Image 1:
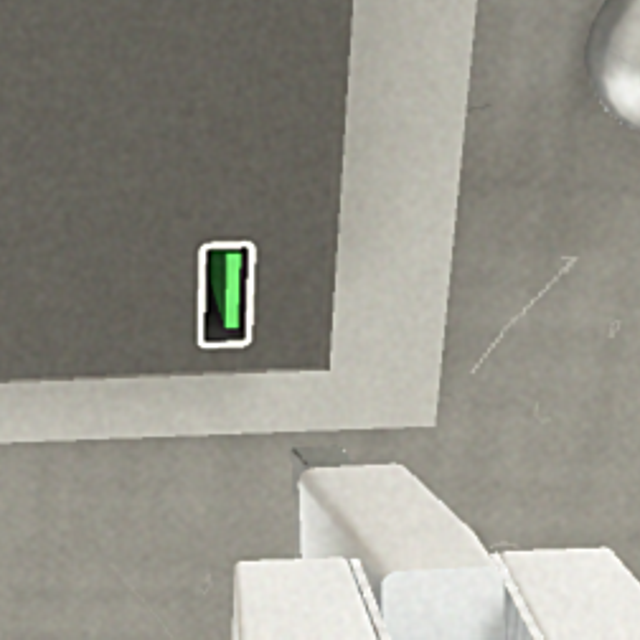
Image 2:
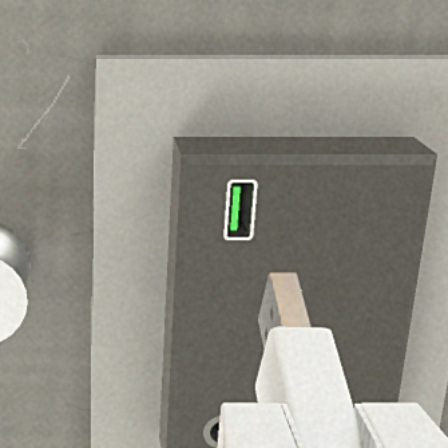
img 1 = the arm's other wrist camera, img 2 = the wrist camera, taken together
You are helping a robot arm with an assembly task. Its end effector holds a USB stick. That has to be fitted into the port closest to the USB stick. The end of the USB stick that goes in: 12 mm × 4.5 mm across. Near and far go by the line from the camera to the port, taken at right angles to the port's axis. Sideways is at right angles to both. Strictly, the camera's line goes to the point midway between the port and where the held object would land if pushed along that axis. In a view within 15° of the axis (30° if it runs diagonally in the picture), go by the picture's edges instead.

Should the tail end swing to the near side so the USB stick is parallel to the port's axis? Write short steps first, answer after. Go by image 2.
If it were straight, the USB stick would be seen about 33° from end-on
It's seen about 51° from end-on
Its tail end leans 51 - 33 = 18° to the far side, so its tip points to the near side
=> Yes
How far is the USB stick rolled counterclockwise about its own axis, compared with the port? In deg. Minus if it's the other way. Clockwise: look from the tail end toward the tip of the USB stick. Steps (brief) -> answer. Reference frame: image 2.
Across its tip, its midline runs from (262, 296) to (290, 296)
Matched to the port, that would run from (262, 296) to (290, 296)
So it's rolled about 0°
=> 0
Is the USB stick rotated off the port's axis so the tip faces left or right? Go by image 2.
Right
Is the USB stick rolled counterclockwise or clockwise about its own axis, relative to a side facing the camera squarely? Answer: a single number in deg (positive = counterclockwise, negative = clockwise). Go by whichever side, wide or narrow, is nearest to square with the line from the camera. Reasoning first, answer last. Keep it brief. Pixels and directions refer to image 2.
Across its tip, its midline runs from (262, 296) to (290, 296)
Square to the camera, that would run from (262, 298) to (290, 293)
So it's rolled about 18° clockwise
=> -18
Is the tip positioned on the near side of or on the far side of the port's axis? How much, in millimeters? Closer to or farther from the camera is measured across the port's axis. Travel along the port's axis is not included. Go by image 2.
1.2 mm to the near side
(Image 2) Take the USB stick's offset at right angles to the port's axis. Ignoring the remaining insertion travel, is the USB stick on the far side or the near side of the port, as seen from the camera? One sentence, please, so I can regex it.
It is on the near side.
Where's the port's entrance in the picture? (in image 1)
(225, 295)
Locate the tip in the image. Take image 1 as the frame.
(317, 510)
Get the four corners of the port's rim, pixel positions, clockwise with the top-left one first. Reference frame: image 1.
(205, 248), (249, 246), (245, 341), (202, 342)
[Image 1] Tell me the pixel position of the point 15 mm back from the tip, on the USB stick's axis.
(365, 571)
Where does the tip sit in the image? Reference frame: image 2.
(276, 296)
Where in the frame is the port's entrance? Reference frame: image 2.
(240, 210)
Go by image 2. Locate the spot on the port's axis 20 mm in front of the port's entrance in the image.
(263, 253)
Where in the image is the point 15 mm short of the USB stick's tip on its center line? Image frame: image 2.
(295, 374)
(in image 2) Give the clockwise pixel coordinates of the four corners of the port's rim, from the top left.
(230, 182), (254, 182), (249, 237), (226, 237)
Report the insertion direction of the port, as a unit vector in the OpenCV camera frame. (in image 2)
[0.00, -0.32, 0.95]
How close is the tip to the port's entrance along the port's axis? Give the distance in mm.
36.6 mm
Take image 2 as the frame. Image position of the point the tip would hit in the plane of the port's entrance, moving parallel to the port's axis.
(231, 208)
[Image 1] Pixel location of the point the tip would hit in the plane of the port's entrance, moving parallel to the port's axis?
(241, 297)
